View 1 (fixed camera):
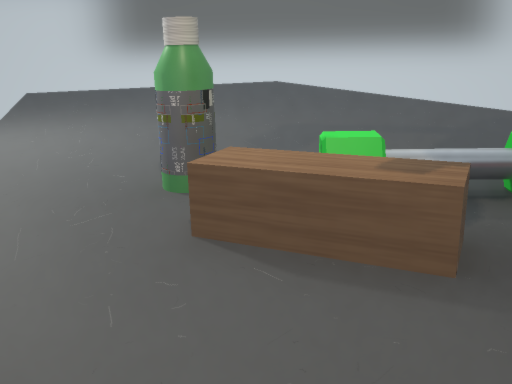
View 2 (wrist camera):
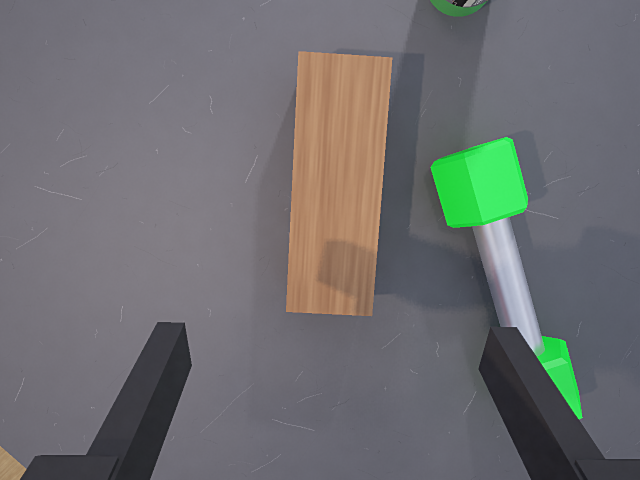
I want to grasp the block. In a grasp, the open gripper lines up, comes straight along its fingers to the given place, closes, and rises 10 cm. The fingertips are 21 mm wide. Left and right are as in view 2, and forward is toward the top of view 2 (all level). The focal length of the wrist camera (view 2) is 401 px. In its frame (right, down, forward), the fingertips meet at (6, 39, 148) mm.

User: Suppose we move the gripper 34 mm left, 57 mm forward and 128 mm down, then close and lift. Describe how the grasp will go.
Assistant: A finger hits the block on the way in.

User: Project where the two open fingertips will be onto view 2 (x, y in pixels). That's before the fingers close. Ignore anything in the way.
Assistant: (193, 186) and (357, 189)

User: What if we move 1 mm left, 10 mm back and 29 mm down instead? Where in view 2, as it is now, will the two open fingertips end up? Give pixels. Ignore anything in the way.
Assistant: (208, 339) and (452, 343)

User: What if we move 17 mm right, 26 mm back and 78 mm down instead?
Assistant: (262, 332) and (453, 335)

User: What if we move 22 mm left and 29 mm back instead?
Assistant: (134, 418) and (423, 420)

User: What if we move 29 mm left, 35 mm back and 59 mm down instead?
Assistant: (170, 363) and (378, 365)
